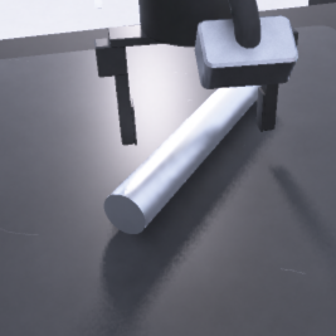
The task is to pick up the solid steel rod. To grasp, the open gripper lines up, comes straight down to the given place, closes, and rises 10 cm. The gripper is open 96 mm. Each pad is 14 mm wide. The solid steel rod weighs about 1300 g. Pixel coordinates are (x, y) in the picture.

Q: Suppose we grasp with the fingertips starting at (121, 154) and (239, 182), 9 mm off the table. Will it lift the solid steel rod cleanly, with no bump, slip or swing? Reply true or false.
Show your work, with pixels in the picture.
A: Way in: clear.
The fingers overlap it by 22 mm from their tips.
Width at the pads: 31 mm
Once gripped, the pads press on it head-on.
Weight: about 1300 g
Center of mass: (197, 136), 37 mm horizontally from the middle of where it's gripped
That's more twist than the pads can resist.
Answer: false
